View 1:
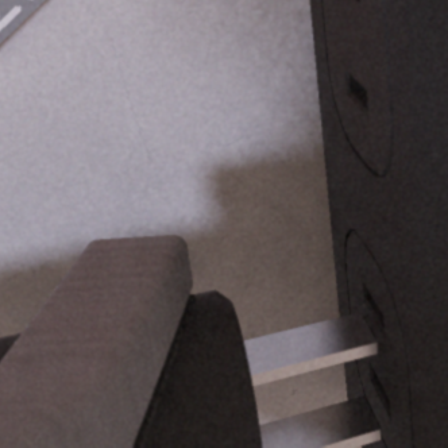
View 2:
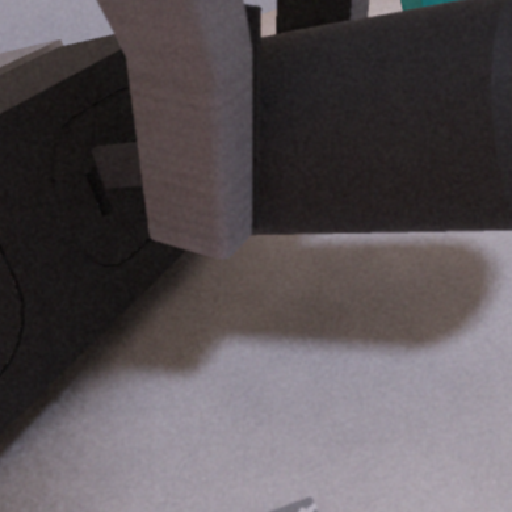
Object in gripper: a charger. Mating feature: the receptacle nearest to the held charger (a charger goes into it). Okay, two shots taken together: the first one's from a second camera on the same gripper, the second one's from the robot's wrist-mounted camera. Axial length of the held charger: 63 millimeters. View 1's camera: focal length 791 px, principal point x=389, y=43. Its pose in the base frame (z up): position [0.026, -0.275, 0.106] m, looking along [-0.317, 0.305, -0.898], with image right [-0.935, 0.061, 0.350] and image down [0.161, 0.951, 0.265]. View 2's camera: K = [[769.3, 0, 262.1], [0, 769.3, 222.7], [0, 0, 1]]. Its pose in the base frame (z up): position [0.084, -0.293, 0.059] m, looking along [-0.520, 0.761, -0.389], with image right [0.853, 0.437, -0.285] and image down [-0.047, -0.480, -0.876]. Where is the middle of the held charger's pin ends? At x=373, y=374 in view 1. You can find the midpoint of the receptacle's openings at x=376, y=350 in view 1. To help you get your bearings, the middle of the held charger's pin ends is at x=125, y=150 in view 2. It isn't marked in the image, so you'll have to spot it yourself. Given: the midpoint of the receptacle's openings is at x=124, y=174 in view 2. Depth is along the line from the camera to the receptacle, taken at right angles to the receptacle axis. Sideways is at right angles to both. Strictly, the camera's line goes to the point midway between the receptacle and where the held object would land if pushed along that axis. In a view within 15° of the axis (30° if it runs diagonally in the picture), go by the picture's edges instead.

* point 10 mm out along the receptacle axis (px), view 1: x=302, y=372
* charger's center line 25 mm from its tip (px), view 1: x=166, y=431
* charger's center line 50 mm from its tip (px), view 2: x=429, y=119
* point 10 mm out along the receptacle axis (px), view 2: x=174, y=169
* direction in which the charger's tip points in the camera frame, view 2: [-0.84, 0.02, 0.55]
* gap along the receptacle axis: 1.9 mm
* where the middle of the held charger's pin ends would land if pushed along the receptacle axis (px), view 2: x=116, y=151
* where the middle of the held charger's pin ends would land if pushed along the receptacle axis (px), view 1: x=387, y=370
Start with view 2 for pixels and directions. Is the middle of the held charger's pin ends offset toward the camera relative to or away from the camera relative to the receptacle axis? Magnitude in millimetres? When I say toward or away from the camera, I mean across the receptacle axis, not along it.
toward, 1.3 mm
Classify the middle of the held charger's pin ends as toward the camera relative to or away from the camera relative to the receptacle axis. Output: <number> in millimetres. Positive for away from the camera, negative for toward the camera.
-1.3
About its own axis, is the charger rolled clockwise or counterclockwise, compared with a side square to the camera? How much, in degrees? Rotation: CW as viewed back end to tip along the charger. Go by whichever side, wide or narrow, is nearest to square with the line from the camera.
counterclockwise, 20°
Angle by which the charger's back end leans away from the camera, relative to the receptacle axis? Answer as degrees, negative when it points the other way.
-2
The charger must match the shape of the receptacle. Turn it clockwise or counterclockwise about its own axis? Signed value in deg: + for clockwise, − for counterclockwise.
0
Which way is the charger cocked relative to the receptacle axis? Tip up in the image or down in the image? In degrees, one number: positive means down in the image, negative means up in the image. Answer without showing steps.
-1
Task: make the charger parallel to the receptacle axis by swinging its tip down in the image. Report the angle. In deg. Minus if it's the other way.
+1
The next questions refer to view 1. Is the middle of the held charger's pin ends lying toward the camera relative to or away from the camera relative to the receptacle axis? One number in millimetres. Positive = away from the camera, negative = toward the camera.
-3.0
